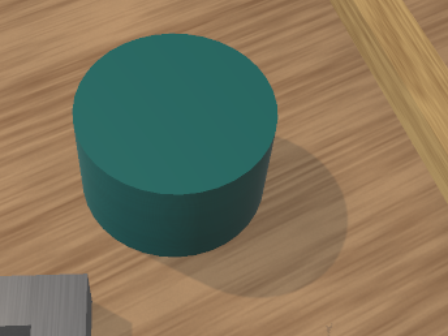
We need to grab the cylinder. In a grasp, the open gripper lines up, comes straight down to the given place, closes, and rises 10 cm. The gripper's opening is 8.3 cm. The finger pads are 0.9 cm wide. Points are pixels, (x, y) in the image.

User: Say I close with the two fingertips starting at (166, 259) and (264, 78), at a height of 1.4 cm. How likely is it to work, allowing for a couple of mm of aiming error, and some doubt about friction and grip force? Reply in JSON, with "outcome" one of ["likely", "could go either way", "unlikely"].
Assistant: {"outcome": "could go either way"}
